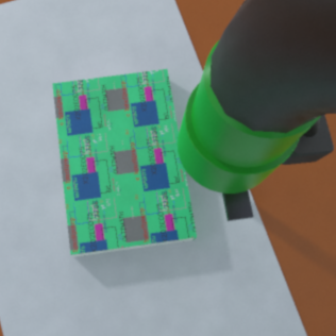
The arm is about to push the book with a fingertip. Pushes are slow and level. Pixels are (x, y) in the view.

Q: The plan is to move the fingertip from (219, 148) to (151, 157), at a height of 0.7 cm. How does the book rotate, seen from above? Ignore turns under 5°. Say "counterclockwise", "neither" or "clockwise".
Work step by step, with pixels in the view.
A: In the view, it goes mostly left.
The center of mass is at (121, 160).
The push's line passes through the center of mass.
Pushing left, through the center of mass, slides it with almost no turn.
Answer: neither
